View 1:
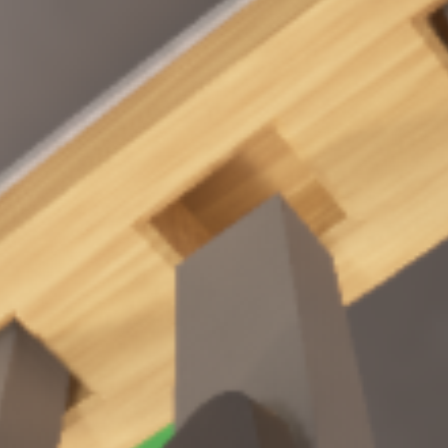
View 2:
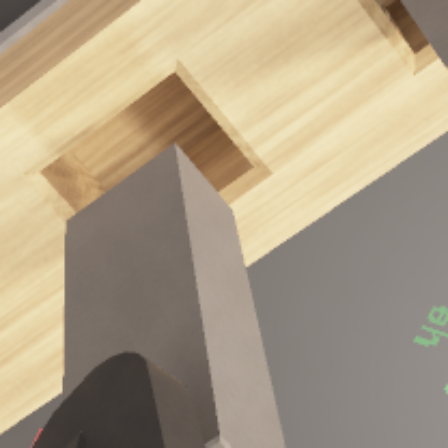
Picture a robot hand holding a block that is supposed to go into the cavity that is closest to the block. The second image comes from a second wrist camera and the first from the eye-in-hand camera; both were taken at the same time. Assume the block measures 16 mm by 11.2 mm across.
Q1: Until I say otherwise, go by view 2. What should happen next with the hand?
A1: It's lined up and straight, so slide it straight in.
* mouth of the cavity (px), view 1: [248, 223]
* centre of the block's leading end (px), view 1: [254, 259]
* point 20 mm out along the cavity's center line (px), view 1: [255, 298]
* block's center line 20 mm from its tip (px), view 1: [263, 343]
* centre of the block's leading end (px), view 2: [149, 214]
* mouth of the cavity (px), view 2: [147, 174]
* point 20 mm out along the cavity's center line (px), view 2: [156, 252]
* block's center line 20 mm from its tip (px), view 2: [158, 303]
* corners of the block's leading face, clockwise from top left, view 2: [65, 219], [174, 141], [233, 209], [124, 284]
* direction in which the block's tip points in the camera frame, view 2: [0.00, -0.46, 0.89]
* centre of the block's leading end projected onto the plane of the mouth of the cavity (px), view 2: [144, 175]
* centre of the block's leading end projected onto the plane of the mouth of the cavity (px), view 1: [250, 222]
